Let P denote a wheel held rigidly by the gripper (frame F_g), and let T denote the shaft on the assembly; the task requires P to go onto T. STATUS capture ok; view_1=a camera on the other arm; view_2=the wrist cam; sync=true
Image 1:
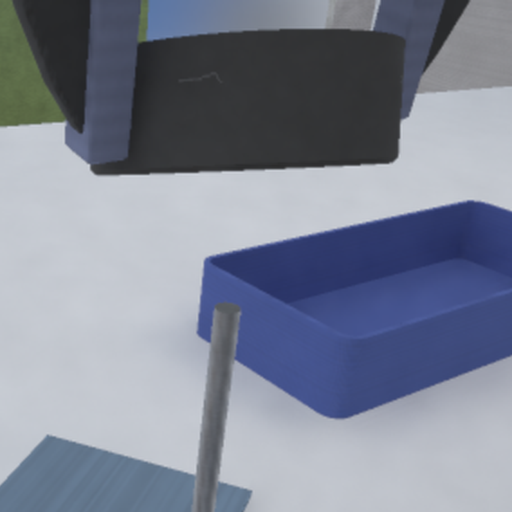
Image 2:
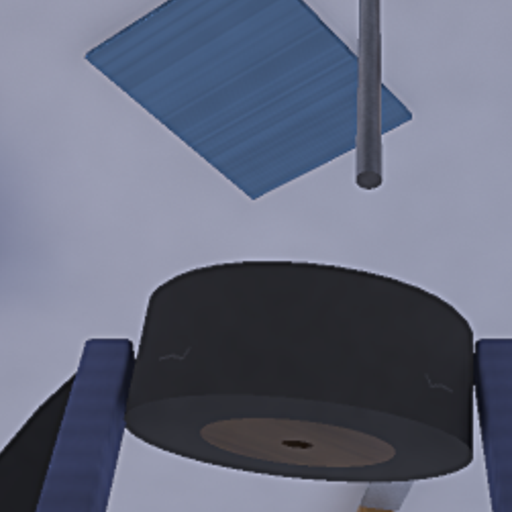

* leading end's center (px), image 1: x=240, y=169
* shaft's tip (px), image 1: x=227, y=307
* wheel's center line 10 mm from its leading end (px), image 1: x=240, y=97
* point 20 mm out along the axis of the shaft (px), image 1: x=244, y=171
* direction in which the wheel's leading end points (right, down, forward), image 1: [0.04, 0.95, 0.31]
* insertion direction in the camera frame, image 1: [-0.04, 0.84, 0.55]
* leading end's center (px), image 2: x=310, y=322
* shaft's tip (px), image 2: x=368, y=180
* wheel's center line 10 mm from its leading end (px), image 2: x=302, y=397
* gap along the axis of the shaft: 16.8 mm
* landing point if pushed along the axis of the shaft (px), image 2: x=316, y=226
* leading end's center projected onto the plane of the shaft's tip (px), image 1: x=228, y=273

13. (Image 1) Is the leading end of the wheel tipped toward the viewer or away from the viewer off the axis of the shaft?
toward

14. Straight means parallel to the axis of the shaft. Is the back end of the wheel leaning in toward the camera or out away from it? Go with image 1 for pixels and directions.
away

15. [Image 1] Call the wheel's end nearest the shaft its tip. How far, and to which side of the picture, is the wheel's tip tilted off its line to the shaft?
7.0° to the right

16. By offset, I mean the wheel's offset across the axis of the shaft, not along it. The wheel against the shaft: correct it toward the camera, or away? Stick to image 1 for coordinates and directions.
toward the camera

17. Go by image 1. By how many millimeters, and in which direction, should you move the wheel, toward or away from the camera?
13.3 mm toward the camera

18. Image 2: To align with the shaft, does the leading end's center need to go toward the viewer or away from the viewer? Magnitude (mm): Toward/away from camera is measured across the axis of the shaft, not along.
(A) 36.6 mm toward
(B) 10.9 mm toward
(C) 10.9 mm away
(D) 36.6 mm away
B
